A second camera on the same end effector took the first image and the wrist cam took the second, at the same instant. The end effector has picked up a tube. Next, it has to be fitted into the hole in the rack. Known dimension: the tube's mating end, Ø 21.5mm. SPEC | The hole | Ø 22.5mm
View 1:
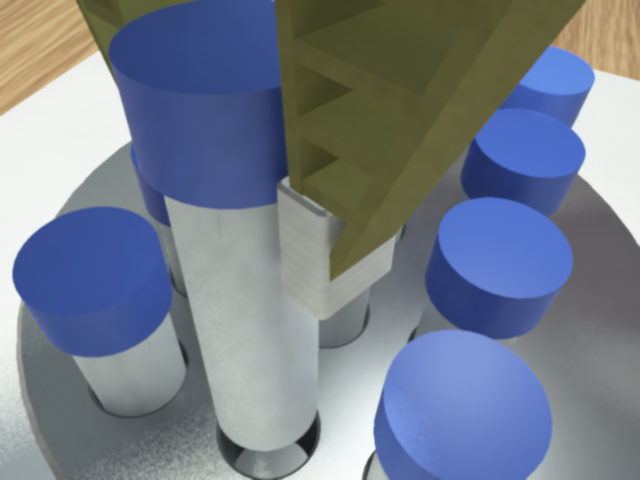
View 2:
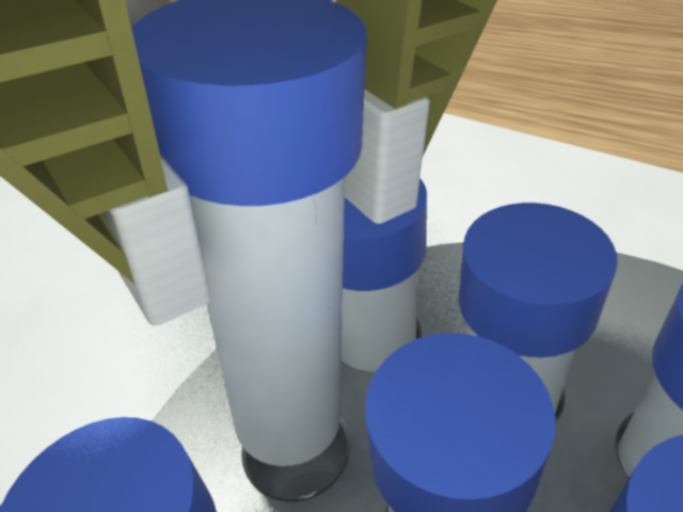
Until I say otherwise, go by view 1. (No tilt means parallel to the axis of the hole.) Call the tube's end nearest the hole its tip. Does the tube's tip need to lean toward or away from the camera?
It needs to lean away from the camera.
